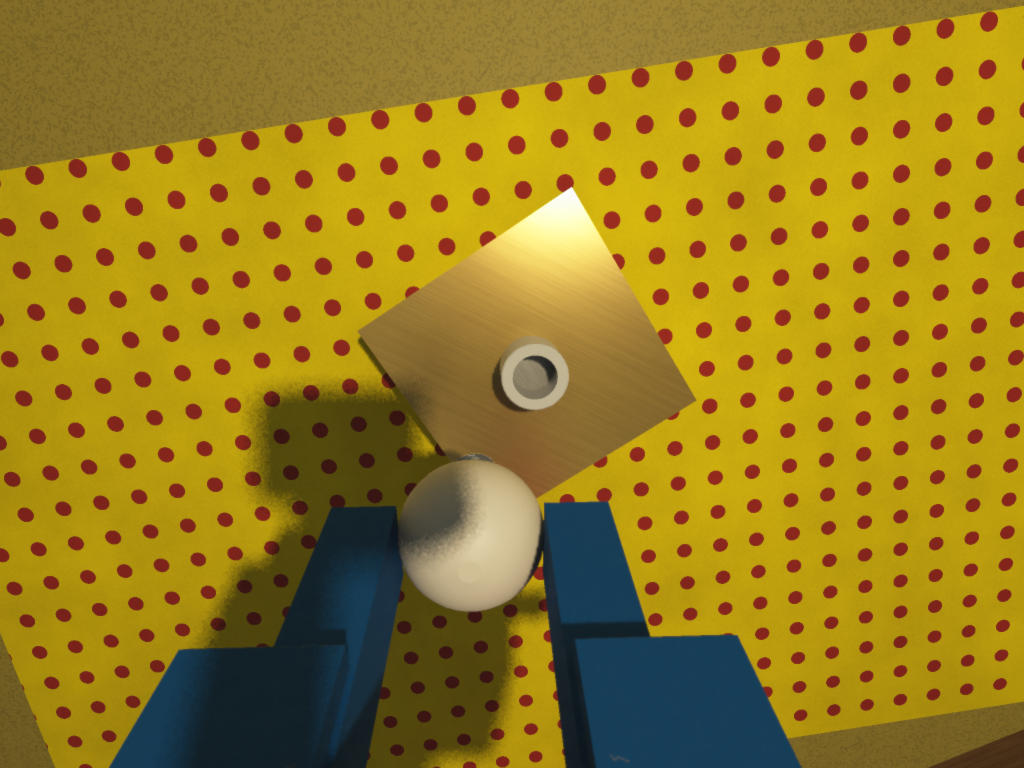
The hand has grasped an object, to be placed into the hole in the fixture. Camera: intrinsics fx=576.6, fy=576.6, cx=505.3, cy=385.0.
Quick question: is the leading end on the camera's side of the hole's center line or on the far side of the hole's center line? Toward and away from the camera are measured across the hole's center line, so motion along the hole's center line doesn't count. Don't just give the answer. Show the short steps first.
Leading end at x=474, y=476, hole at x=535, y=377
Gap along the axis ≈ 40.9 mm
Pushed straight in, it lands at x=477, y=430
Its miss has a component of 45.1 px away from the camera
Scale that way ≈ 2.89 px/mm
Offset = 45.1 / 2.89 = 15.6 mm
So: Far side

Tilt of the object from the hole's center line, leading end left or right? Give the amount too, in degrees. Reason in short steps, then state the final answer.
Leading end at x=474, y=476
30 mm back along its center line: x=471, y=528
If it were straight, that would be at x=471, y=528
The difference has a component of 0.0 px right
At about 4.59 px/mm, that's 0.0 / 4.59 = 0.0 mm
Its back end leans asin(0.0 / 30) = 0° that way
So: 0 deg
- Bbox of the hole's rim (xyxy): [512, 355, 557, 399]
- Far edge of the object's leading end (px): x=478, y=499
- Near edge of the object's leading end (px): x=471, y=452
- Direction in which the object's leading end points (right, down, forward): [-0.03, -0.23, 0.97]
